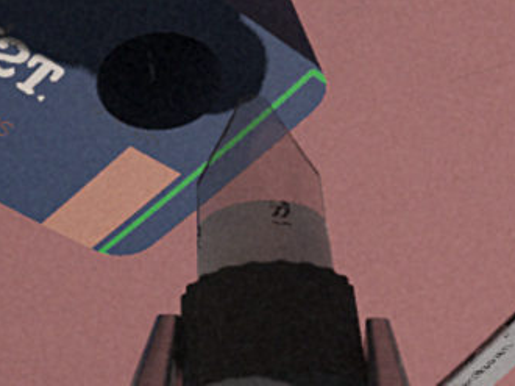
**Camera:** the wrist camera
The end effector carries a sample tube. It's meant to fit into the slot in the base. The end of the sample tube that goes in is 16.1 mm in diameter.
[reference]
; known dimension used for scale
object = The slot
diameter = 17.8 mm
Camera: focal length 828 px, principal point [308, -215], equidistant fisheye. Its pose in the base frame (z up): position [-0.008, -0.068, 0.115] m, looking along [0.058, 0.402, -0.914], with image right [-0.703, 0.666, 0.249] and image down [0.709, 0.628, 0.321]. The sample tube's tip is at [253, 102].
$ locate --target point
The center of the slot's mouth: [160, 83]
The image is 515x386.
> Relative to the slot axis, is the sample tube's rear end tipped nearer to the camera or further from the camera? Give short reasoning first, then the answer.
If it were straight, the sample tube would be seen about 42° from end-on
It's seen about 51° from end-on
Its rear end leans 51 - 42 = 9° further from the camera, so its tip points nearer to the camera
Answer: Further
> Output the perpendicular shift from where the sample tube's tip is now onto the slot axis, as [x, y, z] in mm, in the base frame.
[6.2, -11.6, 0.0]
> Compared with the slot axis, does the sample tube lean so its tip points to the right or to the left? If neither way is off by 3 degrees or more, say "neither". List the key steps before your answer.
Tip at [253, 102]
30 mm back along its center line: [267, 292]
If it were straight, that would be at [305, 265]
The difference has a component of 43.2 px to the left
At about 8.69 px/mm, that's 43.2 / 8.69 = 5.0 mm
Its rear end leans asin(5.0 / 30) = 10° that way, so its tip points to the right
Answer: Right
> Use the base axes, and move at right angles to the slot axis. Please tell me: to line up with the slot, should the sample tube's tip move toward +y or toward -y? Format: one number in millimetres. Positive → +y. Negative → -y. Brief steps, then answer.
Move to the right ≈ -12.0 mm, along [-0.80, 0.60, 0.00]
Move further from the camera ≈ -5.5 mm, along [0.60, 0.80, 0.00]
y: -12.0 × 0.6 + -5.5 × 0.8 = -11.6 mm
Answer: -11.6
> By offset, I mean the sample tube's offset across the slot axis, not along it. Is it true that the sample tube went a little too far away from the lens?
Yes
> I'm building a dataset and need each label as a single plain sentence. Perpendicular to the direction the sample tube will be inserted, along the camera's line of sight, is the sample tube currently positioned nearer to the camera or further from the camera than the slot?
It is positioned further from the camera.
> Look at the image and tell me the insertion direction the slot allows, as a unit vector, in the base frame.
[0.00, 0.00, -1.00]
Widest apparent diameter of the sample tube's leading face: 29 px
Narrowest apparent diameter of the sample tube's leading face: 18 px
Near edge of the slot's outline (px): [146, 33]
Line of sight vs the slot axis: 39 degrees
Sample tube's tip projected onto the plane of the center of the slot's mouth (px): [250, 94]
